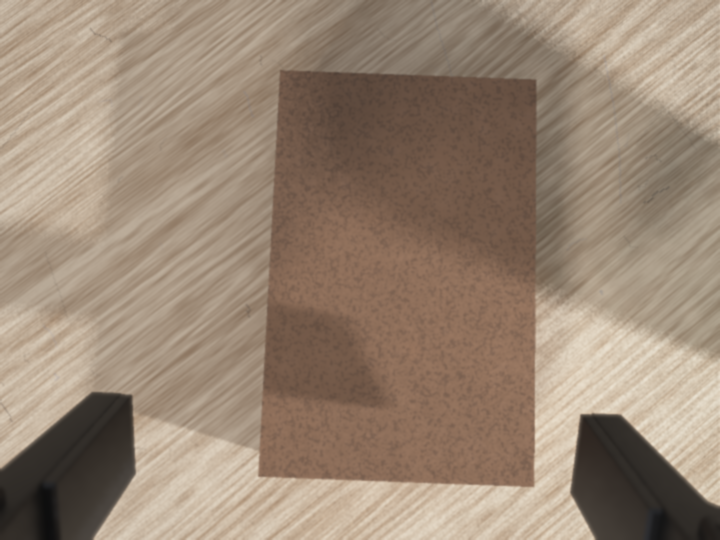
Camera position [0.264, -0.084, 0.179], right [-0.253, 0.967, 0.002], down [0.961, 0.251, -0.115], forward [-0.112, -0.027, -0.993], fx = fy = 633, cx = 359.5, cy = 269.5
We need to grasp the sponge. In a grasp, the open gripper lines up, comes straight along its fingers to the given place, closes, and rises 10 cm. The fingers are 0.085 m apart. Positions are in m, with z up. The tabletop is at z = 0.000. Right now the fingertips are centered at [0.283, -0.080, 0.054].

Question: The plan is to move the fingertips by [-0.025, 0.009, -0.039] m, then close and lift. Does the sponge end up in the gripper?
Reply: Yes
